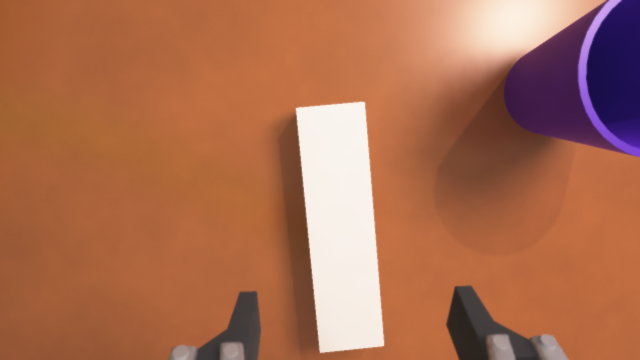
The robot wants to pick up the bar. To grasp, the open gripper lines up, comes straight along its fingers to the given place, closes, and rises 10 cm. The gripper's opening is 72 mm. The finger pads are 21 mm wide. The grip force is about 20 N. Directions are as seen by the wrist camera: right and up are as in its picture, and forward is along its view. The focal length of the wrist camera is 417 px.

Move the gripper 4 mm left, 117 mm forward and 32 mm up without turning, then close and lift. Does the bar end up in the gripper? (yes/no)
yes

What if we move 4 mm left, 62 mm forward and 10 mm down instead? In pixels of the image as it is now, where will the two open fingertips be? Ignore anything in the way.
[269, 294] and [406, 290]

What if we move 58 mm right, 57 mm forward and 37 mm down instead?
[389, 349] and [528, 345]

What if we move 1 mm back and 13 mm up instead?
[258, 277] and [451, 272]
